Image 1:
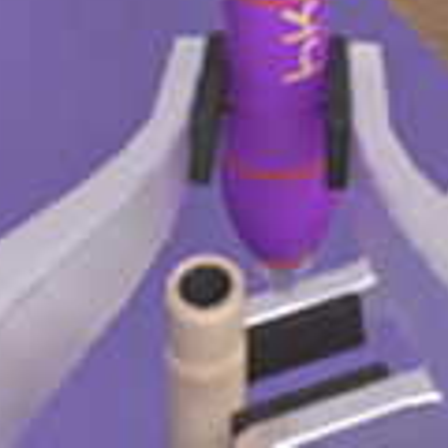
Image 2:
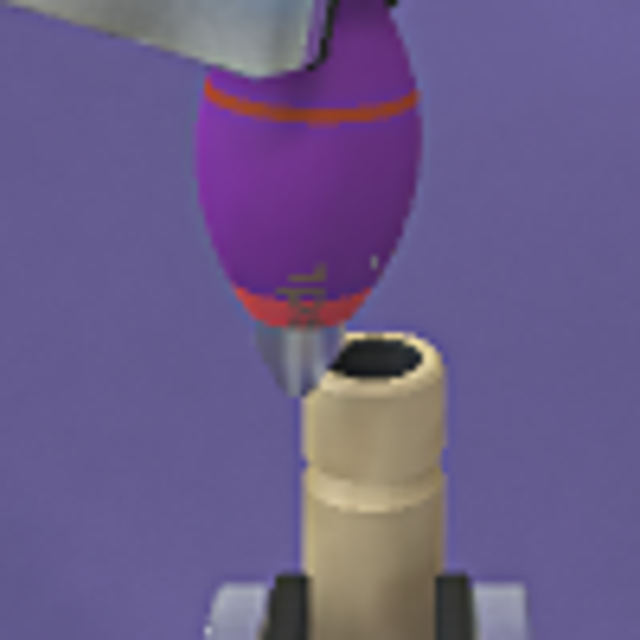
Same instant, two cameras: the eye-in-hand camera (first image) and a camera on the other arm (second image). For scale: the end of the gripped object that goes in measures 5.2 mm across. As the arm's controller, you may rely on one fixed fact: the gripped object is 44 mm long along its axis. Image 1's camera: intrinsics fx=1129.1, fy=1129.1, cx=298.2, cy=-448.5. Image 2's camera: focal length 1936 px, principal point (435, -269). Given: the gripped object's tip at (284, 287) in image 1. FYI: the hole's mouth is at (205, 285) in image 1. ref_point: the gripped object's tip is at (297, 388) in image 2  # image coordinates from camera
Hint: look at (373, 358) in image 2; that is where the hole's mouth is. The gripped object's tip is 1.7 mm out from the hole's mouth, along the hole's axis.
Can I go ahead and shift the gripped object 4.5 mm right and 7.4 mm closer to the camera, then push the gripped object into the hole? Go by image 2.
No. That move goes the wrong way. Tilt the gripped object's rear end 3° left, pivoting on its tip. Shift the gripped object 4.5 mm right and 7.4 mm farther from the camera. Then push it straight in.
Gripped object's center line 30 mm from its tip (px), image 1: (275, 25)
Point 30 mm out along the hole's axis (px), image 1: (206, 34)
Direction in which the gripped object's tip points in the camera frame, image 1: [0.03, 0.99, 0.16]
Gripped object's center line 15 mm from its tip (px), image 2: (309, 131)
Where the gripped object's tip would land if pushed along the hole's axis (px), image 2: (297, 417)
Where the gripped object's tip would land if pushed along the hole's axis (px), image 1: (284, 301)

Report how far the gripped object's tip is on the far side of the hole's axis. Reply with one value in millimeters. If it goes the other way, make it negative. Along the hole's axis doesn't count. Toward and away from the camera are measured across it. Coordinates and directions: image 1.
-2.2

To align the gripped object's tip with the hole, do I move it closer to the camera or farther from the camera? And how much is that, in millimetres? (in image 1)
Farther, 2.2 mm
